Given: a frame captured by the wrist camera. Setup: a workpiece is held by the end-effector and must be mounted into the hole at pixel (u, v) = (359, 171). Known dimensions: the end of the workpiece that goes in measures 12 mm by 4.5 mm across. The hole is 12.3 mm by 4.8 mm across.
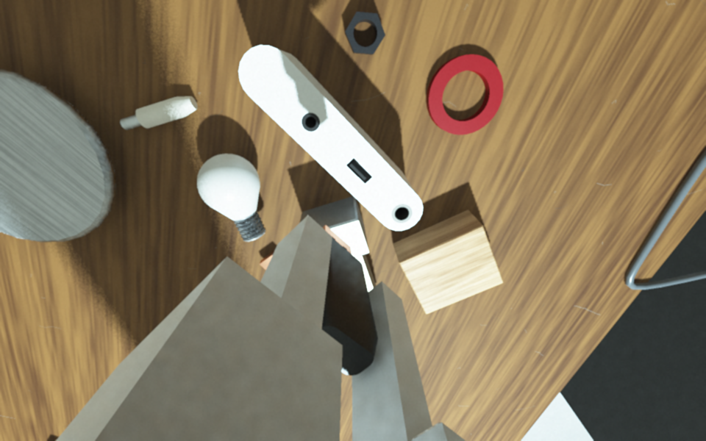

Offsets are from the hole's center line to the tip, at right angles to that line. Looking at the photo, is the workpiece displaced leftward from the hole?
Yes

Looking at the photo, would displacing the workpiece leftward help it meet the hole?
No

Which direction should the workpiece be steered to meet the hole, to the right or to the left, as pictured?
It should be steered to the right.

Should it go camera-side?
Yes.

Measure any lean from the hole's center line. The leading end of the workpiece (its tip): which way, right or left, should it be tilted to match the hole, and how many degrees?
Right, 2°
